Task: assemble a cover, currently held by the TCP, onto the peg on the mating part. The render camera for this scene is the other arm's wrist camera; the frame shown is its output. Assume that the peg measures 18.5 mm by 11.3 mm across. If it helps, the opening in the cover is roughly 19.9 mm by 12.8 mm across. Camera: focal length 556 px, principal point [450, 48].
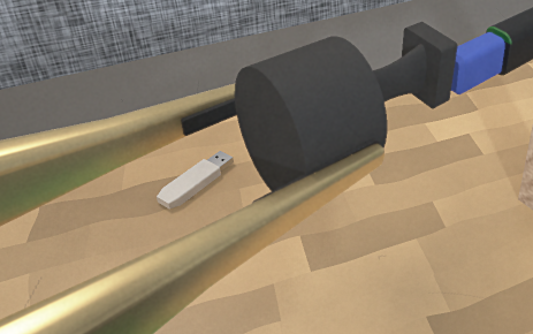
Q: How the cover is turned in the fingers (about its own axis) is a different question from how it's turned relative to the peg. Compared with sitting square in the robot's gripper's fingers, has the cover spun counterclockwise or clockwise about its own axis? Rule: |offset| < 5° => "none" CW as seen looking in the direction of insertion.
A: none
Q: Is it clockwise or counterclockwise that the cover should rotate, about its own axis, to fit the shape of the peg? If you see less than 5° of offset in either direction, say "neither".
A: neither
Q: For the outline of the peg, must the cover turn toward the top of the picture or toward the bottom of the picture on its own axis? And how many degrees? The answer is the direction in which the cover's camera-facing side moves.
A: up, 3°
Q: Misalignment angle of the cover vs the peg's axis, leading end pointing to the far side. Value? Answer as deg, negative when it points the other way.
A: +1
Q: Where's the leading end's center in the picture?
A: [435, 61]
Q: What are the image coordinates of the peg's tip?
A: [450, 74]
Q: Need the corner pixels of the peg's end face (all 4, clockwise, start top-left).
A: [445, 55], [459, 63], [456, 93], [443, 85]
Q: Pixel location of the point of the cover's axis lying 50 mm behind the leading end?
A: [332, 108]
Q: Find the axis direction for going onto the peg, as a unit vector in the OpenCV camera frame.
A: [0.70, -0.32, 0.64]
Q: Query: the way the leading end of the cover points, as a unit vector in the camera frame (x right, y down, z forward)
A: [0.70, -0.31, 0.65]
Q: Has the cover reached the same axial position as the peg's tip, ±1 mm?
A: no
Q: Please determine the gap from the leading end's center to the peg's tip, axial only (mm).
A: 4.9 mm
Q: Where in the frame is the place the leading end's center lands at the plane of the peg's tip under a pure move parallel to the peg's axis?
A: [444, 57]
